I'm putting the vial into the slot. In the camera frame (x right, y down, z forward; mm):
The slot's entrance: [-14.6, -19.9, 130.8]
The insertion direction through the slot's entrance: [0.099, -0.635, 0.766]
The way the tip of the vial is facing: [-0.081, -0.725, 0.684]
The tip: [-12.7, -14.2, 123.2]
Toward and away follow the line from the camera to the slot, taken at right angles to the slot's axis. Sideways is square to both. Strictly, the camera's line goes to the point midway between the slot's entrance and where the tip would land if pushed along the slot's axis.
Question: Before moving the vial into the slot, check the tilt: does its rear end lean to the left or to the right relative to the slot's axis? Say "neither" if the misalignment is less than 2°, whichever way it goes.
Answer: Right
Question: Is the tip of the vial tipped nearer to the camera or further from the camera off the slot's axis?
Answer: Nearer
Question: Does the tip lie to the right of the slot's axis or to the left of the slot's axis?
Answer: Right
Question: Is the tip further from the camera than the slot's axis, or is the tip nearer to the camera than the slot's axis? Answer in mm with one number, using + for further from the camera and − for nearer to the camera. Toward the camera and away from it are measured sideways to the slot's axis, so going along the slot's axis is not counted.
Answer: -1.4
